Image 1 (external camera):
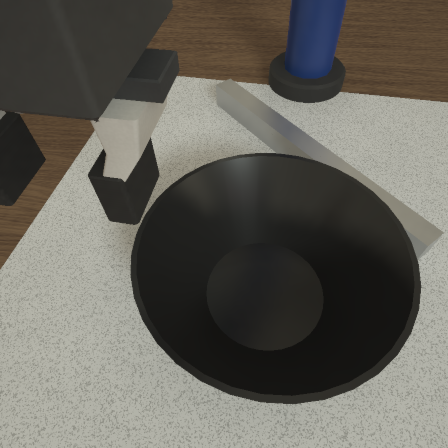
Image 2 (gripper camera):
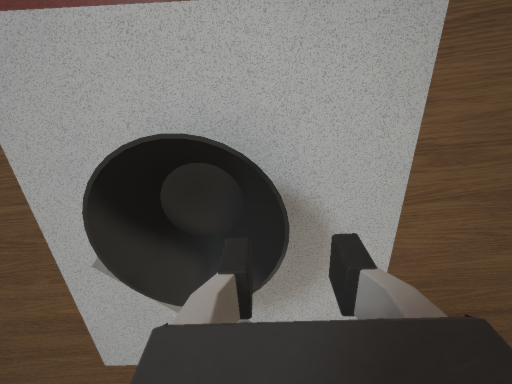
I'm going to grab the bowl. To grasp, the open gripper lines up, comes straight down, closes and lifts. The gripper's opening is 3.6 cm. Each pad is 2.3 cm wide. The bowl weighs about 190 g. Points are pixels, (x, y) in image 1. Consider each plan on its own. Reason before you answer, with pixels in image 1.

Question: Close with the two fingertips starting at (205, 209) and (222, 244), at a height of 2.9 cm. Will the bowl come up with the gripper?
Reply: Way in: a finger hits the bowl at (213, 165).
Answer: No.

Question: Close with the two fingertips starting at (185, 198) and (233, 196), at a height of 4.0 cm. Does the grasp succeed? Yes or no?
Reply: Way in: a finger hits the bowl at (181, 177).
Answer: No
